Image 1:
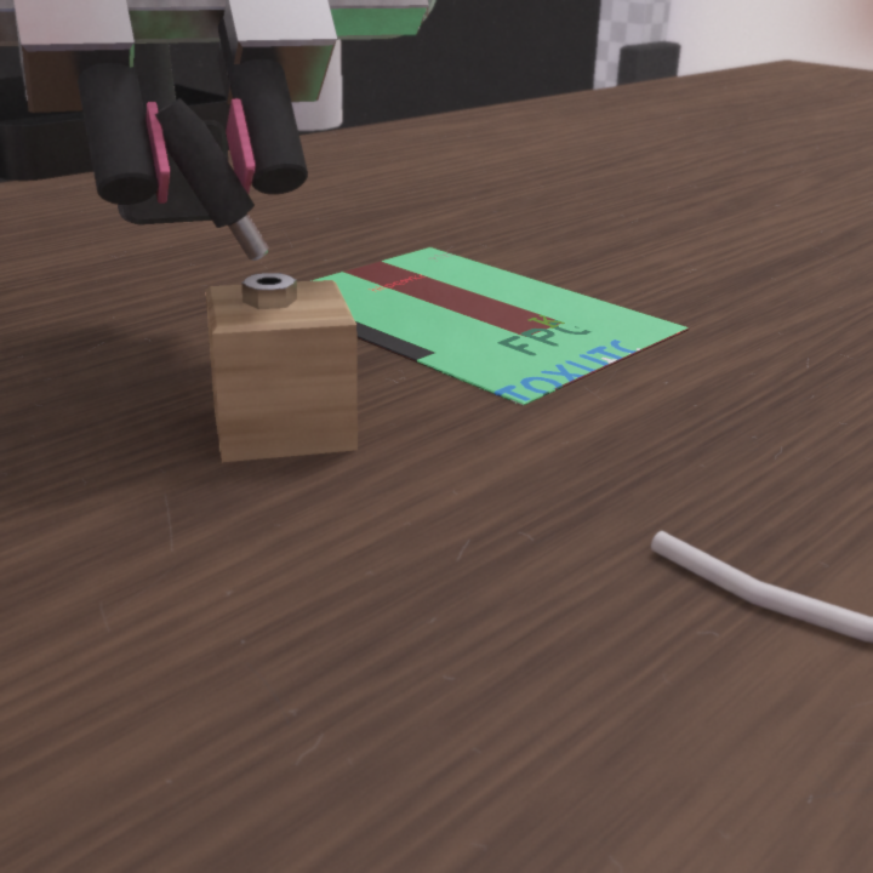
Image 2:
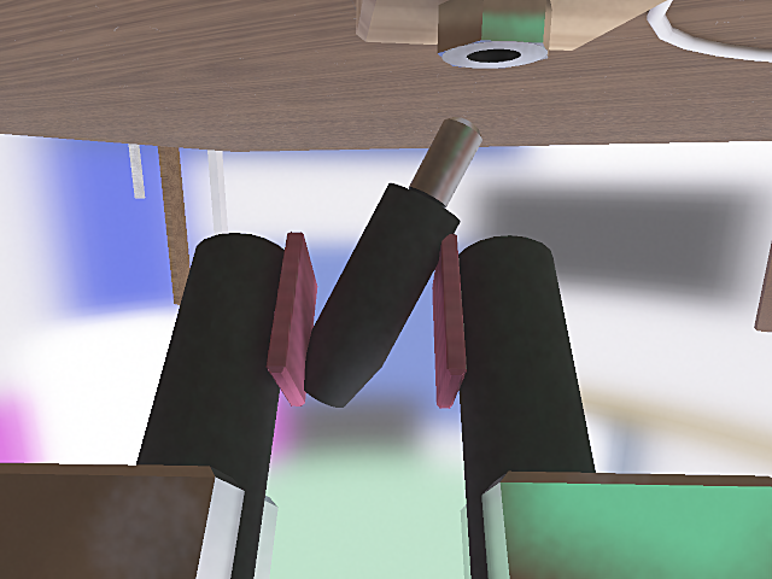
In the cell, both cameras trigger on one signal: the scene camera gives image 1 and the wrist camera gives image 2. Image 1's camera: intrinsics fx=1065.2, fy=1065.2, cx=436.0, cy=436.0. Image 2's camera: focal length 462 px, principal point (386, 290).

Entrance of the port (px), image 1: (269, 281)
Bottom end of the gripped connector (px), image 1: (260, 256)
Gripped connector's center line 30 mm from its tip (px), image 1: (189, 143)
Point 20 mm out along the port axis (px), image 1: (265, 199)
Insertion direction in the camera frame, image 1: [-0.03, 0.89, 0.45]
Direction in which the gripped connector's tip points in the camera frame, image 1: [0.46, 0.78, 0.43]
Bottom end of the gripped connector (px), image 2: (465, 125)
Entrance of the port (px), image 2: (493, 55)
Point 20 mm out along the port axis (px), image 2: (483, 228)
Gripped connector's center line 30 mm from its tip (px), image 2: (354, 333)
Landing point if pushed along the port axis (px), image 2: (468, 61)
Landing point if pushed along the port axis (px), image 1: (262, 285)
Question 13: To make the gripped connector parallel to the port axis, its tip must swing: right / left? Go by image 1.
Left
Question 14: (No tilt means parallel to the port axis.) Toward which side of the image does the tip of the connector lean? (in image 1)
Right
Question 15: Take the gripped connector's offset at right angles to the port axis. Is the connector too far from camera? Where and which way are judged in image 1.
No
